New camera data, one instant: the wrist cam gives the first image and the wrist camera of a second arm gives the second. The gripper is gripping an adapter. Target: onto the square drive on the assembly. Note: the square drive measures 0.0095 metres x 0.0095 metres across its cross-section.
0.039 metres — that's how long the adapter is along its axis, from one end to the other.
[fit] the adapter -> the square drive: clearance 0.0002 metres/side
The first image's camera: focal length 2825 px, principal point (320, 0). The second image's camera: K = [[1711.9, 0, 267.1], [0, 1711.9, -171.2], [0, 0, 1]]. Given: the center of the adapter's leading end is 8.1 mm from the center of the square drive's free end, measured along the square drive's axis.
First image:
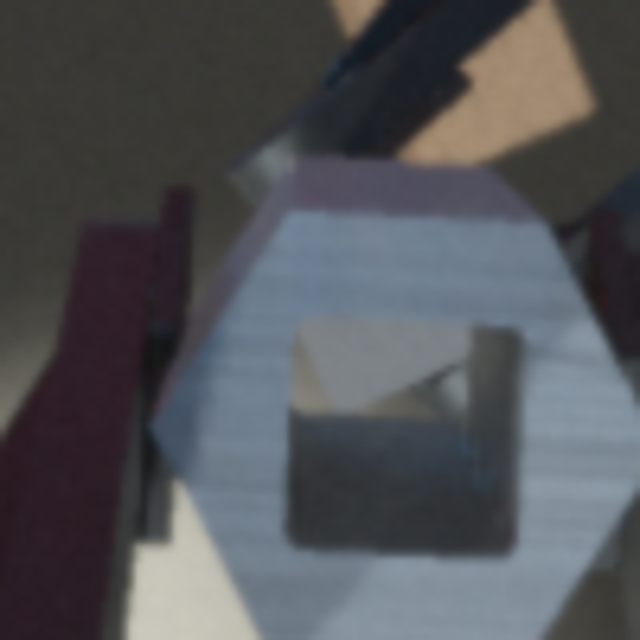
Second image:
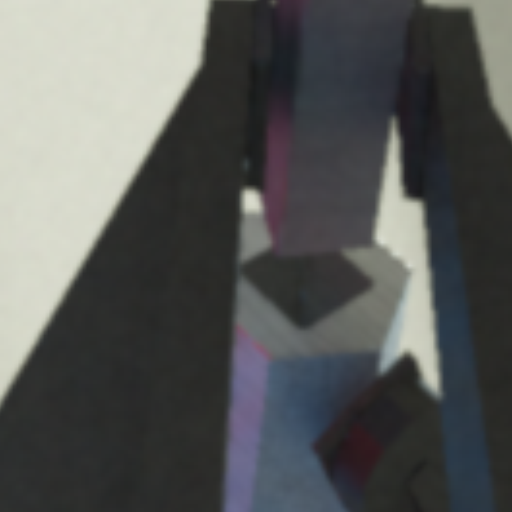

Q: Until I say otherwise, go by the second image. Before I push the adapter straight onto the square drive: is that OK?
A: Not yet. Twist the adapter 28.3° anticlockwise, as seen from its rear end. Then push it straight on.
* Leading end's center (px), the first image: (381, 326)
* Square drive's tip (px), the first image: (376, 310)
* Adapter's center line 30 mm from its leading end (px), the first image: (398, 406)
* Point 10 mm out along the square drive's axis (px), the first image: (382, 331)
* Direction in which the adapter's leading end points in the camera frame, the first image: [-0.01, 0.00, 1.00]
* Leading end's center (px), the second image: (305, 276)
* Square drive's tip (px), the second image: (314, 214)
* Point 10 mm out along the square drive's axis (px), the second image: (304, 290)
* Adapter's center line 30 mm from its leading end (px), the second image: (279, 476)
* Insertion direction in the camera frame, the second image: [0.08, -0.85, -0.53]
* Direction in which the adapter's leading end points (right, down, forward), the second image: [0.08, -0.84, -0.53]
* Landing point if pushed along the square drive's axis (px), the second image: (313, 214)
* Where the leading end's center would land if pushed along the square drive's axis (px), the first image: (376, 310)
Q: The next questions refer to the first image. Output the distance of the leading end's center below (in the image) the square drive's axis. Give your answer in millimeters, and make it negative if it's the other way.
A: 0.0
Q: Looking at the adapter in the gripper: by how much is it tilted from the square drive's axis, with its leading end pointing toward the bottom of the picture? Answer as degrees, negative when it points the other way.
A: -0.2
